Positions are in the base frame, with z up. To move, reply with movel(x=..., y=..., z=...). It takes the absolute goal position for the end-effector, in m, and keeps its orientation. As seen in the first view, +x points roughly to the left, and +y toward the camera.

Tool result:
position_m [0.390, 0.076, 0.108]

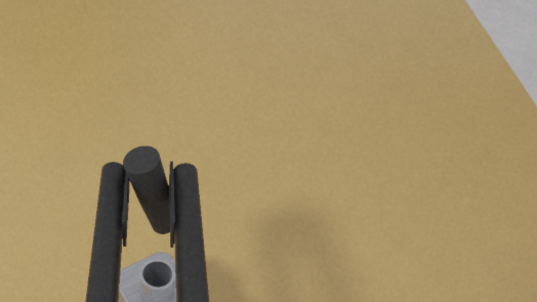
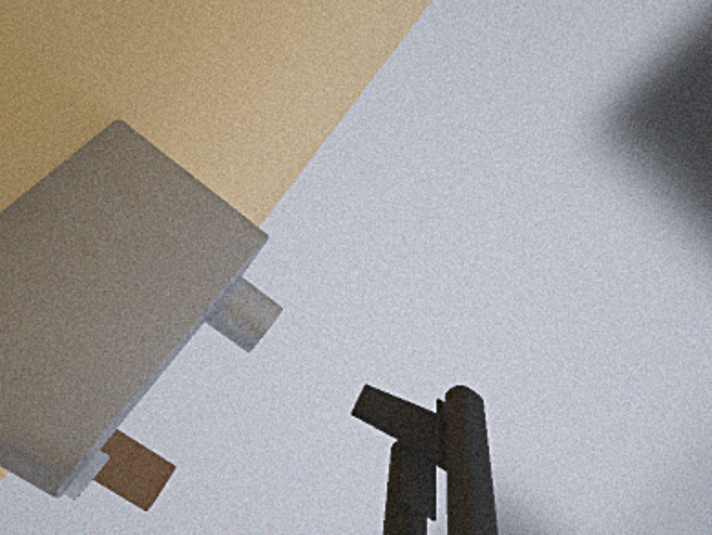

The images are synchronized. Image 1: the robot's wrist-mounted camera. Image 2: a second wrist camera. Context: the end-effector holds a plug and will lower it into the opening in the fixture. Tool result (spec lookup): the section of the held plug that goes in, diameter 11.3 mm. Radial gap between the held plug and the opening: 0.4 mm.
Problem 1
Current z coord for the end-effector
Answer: 0.108
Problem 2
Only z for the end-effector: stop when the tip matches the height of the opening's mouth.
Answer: movel(x=0.390, y=0.076, z=0.078)
